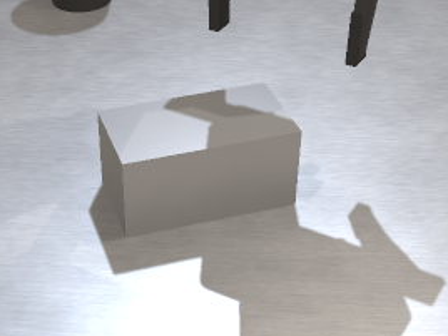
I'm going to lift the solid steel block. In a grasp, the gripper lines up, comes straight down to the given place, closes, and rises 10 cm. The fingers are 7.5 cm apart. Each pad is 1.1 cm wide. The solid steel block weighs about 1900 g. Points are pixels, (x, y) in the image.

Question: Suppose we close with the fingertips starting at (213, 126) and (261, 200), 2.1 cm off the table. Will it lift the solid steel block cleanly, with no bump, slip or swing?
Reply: No
